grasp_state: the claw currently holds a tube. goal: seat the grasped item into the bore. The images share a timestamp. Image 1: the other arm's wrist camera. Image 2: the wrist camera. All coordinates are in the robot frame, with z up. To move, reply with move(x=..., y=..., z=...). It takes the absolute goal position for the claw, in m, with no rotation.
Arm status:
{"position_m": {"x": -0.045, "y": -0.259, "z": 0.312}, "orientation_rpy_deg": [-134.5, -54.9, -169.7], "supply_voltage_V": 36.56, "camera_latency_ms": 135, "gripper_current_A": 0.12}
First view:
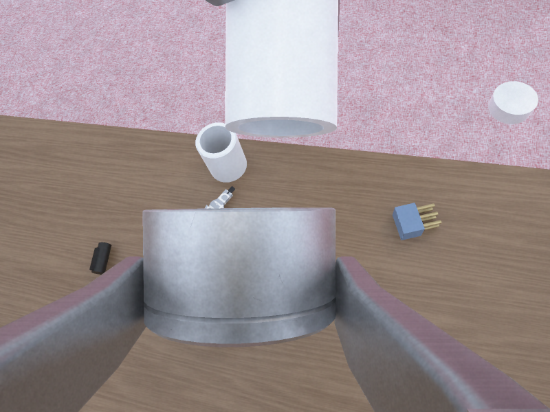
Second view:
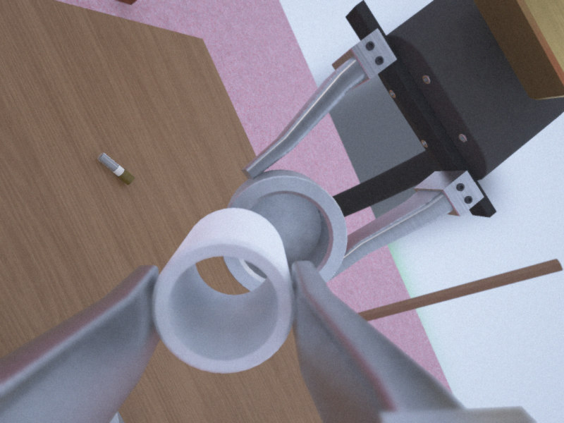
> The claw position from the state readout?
{"x": -0.045, "y": -0.259, "z": 0.312}
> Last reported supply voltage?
36.56 V
